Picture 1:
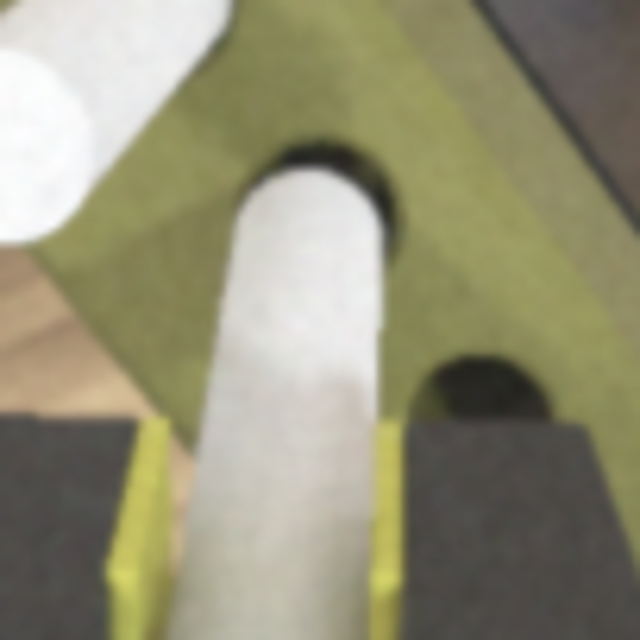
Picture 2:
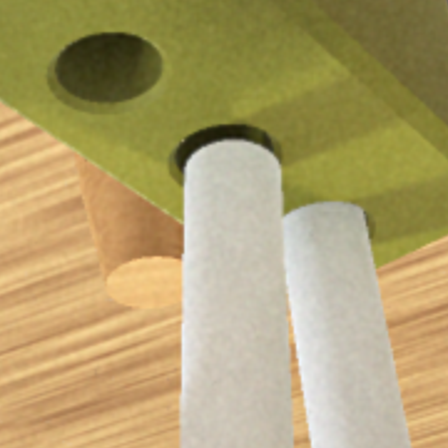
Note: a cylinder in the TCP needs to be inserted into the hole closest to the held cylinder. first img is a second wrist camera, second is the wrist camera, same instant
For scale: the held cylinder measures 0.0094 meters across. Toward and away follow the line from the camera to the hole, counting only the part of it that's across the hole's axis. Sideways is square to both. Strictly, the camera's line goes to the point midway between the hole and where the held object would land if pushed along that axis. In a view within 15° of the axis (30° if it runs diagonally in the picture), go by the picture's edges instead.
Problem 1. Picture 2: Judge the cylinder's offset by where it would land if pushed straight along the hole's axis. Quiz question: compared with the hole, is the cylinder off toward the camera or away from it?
Toward it
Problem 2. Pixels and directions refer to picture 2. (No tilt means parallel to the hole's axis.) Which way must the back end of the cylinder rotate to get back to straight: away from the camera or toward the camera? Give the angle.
Away from the camera, 5.7°
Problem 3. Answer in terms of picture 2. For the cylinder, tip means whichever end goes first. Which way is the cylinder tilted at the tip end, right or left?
Right
